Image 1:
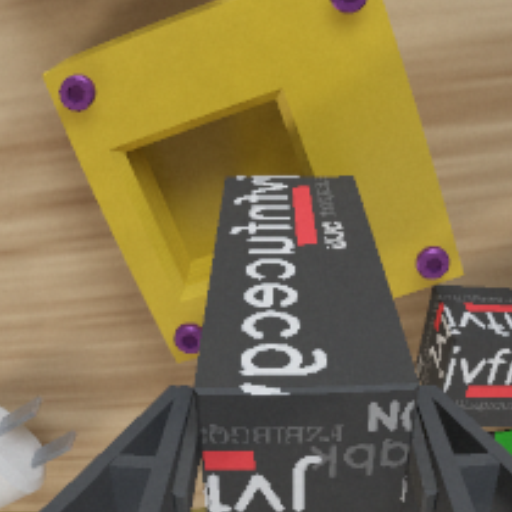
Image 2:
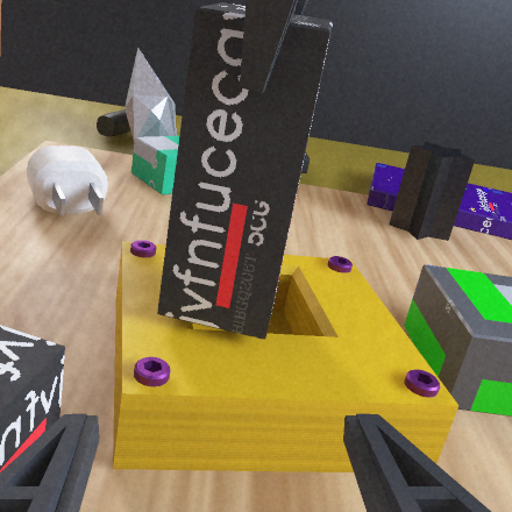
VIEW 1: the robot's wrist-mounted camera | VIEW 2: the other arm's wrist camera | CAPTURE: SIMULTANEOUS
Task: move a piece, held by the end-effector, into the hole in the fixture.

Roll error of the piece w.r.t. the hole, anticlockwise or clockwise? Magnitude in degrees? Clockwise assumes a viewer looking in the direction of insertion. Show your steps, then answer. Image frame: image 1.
Across its tip, its midline runs from (230, 234) to (349, 233)
Matched to the hole, that would run from (234, 252) to (346, 215)
So it's rolled about 19° clockwise
Final answer: 19° clockwise
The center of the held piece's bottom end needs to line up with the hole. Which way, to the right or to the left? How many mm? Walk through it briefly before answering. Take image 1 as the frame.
Tip at (289, 233), hole at (227, 202)
Gap along the axis ≈ 2.6 mm
Pushed straight in, it lands at (289, 228)
Its miss has a component of 64.1 px to the right
Scale that way ≈ 5.27 px/mm
Offset = 64.1 / 5.27 = 12.2 mm
Final answer: 12.2 mm left
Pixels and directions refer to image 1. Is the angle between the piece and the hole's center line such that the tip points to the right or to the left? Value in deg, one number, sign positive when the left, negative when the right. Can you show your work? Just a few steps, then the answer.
Tip at (289, 233)
50 mm back along its center line: (301, 402)
If it were straight, that would be at (296, 399)
The difference has a component of 5.0 px to the right
At about 7.98 px/mm, that's 5.0 / 7.98 = 0.6 mm
Its tail end leans asin(0.6 / 50) = 1° that way, so its tip points to the left
Final answer: +1
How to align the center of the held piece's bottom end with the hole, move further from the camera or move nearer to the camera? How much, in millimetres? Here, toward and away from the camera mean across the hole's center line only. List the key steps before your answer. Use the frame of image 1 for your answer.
Image 1: tip at (289, 233), hole at (227, 202)
Image 2: tip at (220, 301), hole at (249, 293)
Let g be the gap along the axis, d the offset away from image 1's camera, and s the offset to the right in image 1
s ≈ 12.2 mm
In image 1 it looks 3.9 mm out along the axis: 0.38 g + 0.92 d - 0.11 s = 3.9
In image 2 it looks -3.2 mm out along the axis: 0.88 g + 0.06 d - 0.47 s = -3.2
Solving: g = 2.6 mm, d = 4.6 mm
Final answer: 4.6 mm nearer
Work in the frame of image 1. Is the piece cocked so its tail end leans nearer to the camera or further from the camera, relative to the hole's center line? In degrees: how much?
0°
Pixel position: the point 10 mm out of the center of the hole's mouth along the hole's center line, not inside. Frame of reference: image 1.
(223, 223)
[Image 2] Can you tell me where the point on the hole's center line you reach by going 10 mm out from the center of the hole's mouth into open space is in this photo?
(257, 256)
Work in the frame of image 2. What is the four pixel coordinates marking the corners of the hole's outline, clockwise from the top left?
(182, 260), (293, 268), (327, 331), (195, 324)
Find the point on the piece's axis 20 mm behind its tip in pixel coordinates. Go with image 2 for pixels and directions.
(234, 221)
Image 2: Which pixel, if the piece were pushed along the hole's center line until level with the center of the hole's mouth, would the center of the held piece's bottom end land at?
(219, 311)
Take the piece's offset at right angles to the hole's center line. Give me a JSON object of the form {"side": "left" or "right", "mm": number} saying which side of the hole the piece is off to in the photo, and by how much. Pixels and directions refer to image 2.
{"side": "left", "mm": 6.3}
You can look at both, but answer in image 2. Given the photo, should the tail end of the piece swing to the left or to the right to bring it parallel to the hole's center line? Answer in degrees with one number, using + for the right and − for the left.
+1
